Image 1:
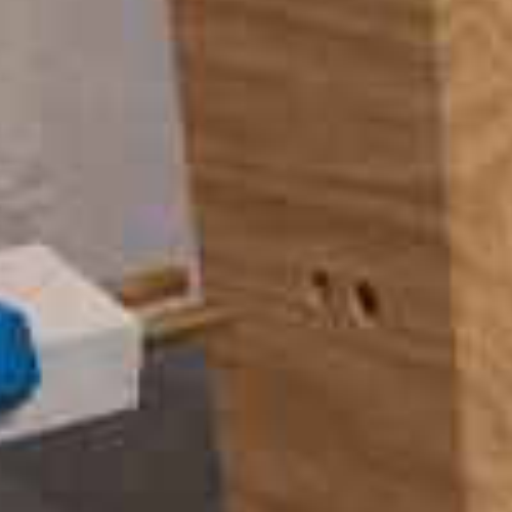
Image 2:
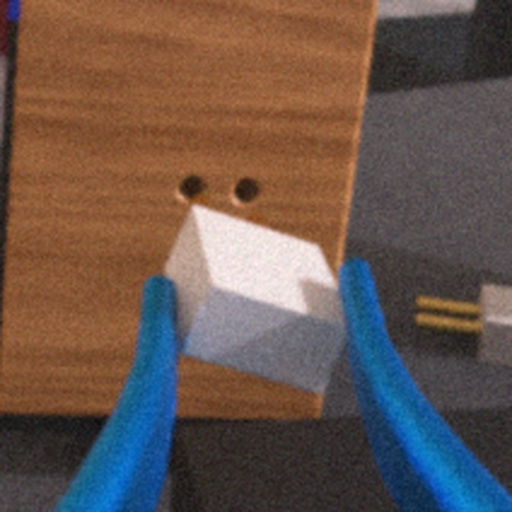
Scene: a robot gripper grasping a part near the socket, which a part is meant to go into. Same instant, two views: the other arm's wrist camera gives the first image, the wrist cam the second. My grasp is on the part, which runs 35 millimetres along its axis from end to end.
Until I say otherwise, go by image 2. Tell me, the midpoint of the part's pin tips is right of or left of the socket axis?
right
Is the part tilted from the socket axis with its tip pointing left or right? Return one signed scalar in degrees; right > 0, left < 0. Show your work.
Tip at [228, 214]
30 mm back along its center line: [261, 318]
If it were straight, that would be at [245, 320]
The difference has a component of 15.9 px right
At about 8.95 px/mm, that's 15.9 / 8.95 = 1.8 mm
Its back end leans asin(1.8 / 30) = 3° that way, so its tip points left
So: -3
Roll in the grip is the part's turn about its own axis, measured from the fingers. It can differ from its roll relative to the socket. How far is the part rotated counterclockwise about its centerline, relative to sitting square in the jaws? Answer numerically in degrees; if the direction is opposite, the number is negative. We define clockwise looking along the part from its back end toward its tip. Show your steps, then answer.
Across its tip, its midline runs from [190, 202] to [265, 227]
Square in the fingers, that would run from [187, 219] to [269, 209]
So it's rolled about 27° clockwise
So: -27
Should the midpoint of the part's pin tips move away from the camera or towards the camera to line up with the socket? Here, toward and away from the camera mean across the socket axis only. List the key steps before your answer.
Image 2: tip at [228, 214], socket at [219, 191]
Image 1: tip at [205, 297], socket at [342, 298]
Let g be the gap along the axis, d the offset away from image 2's camera, and s the offset to the right in image 2
s ≈ 0.8 mm
In image 2 it looks 3.3 mm out along the axis: 0.38 g + 0.92 d = 3.3
In image 1 it looks 13.3 mm out along the axis: 0.83 g + 0.03 d - 0.55 s = 13.3
Solving: g = 16.7 mm, d = -3.3 mm
So: away
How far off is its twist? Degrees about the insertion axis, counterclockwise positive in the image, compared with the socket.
-17
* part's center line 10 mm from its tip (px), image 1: [120, 316]
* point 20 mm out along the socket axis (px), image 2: [228, 248]
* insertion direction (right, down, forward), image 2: [-0.18, -0.31, 0.93]
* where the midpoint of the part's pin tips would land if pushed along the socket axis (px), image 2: [221, 169]
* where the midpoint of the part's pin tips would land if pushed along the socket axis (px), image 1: [339, 267]
